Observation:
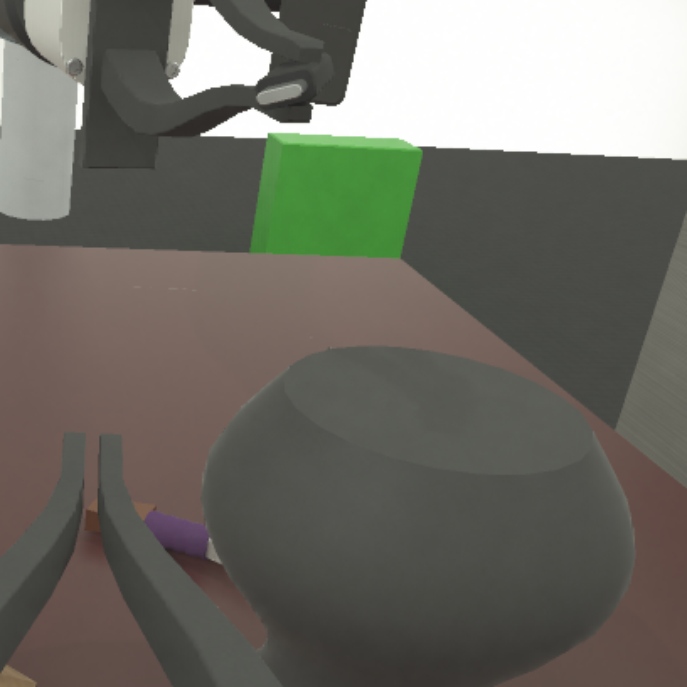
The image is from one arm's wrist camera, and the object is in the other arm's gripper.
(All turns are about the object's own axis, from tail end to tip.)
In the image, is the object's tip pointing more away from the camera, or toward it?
toward

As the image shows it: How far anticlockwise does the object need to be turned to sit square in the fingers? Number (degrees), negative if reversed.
-20

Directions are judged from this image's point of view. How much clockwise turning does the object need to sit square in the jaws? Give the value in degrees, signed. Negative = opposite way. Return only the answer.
20

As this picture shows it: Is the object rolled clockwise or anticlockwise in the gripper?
anticlockwise
